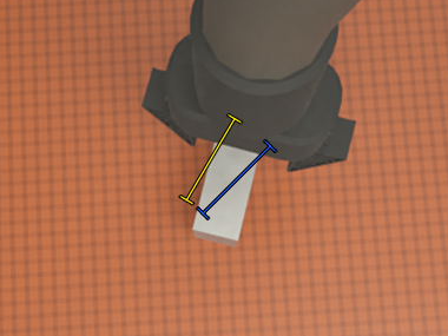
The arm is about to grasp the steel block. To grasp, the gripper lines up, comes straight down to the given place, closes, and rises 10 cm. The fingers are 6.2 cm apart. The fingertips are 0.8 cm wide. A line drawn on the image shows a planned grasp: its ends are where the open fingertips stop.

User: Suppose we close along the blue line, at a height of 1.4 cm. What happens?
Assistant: A finger hits the steel block on the way in.
